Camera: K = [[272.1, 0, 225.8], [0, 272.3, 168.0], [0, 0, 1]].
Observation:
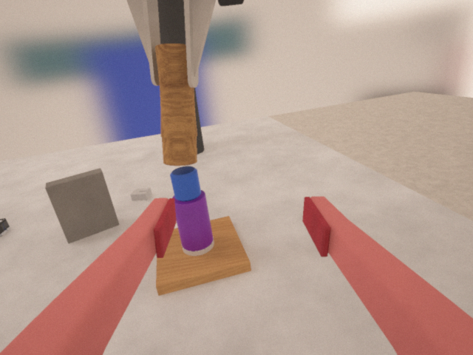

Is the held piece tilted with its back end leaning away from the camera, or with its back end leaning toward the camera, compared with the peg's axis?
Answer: away

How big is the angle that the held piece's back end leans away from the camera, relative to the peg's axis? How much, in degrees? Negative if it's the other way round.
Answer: 7

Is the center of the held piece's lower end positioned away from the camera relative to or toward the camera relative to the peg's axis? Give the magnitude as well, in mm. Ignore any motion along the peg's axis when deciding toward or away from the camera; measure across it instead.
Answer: Hard to tell from this view: probably between 4.0 mm toward and 7.0 mm away. A closer look or another angle would help.

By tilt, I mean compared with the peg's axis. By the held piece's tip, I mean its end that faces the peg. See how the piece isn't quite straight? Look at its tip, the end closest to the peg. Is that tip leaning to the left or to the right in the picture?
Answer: Left

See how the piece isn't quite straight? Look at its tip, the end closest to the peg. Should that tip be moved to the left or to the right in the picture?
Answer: Right

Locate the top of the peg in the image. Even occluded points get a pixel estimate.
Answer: (183, 170)

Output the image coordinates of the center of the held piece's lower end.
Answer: (180, 162)

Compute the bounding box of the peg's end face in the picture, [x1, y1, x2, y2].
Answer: [171, 166, 194, 175]

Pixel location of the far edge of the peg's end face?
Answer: (182, 166)

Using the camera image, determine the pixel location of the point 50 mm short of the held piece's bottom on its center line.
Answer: (177, 103)

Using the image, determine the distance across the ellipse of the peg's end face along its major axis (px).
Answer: 23 px

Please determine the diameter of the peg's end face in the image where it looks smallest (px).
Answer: 8 px

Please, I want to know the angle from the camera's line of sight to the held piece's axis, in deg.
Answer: 78°

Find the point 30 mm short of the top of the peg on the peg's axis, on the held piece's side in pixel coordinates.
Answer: (176, 137)

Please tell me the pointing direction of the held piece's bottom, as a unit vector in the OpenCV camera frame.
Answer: [0.01, 0.97, 0.23]

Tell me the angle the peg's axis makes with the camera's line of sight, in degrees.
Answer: 70°

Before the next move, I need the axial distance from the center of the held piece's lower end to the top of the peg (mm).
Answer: 7.3 mm

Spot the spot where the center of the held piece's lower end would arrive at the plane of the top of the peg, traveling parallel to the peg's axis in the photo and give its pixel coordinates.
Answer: (181, 169)

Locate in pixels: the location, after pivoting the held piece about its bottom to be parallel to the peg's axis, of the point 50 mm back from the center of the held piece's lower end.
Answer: (168, 104)
